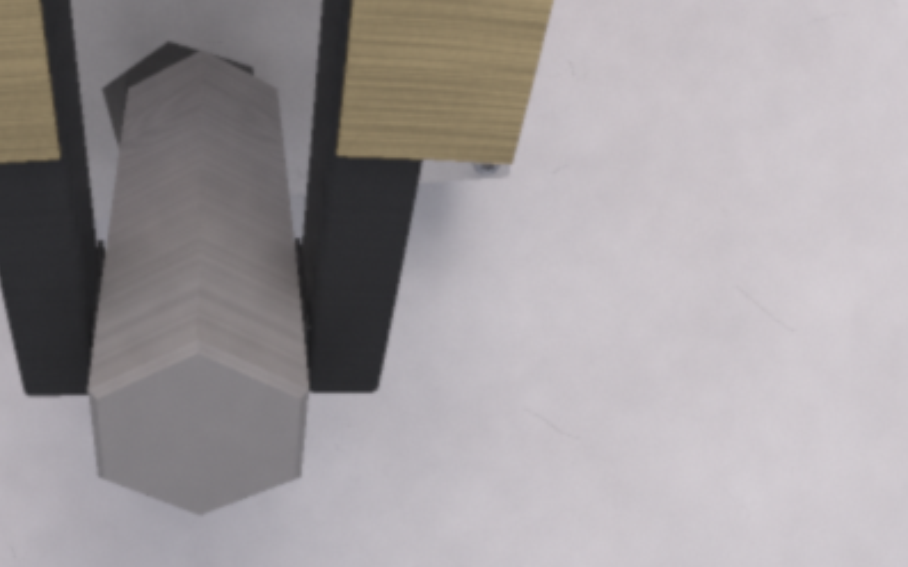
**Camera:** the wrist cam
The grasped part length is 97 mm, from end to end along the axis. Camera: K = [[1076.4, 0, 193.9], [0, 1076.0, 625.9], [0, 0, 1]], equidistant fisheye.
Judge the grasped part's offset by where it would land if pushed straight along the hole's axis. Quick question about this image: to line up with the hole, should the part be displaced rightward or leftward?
It should be displaced leftward.
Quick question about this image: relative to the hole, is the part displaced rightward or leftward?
It's displaced rightward.
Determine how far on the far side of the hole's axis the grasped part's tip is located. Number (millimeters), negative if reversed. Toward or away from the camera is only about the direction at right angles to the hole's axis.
1.1
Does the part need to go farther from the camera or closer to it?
Closer to the camera, by 1.1 mm.
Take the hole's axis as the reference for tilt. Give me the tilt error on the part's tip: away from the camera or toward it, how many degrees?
Away from the camera, 8°
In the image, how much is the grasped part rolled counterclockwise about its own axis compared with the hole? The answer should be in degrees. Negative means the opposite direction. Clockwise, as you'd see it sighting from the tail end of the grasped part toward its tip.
-9
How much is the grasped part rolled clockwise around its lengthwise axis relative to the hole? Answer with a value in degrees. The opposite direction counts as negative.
9
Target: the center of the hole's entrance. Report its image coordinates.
(184, 111)
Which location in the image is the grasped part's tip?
(203, 121)
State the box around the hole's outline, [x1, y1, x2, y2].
[104, 44, 262, 173]
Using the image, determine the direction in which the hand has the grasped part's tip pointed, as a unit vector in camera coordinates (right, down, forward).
[0.01, -0.81, 0.58]
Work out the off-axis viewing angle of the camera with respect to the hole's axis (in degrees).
35
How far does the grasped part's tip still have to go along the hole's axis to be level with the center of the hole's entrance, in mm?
2.3 mm
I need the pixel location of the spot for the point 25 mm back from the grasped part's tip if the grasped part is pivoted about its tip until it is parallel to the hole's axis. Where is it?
(203, 194)
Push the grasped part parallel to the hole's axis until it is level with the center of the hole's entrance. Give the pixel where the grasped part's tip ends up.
(203, 115)
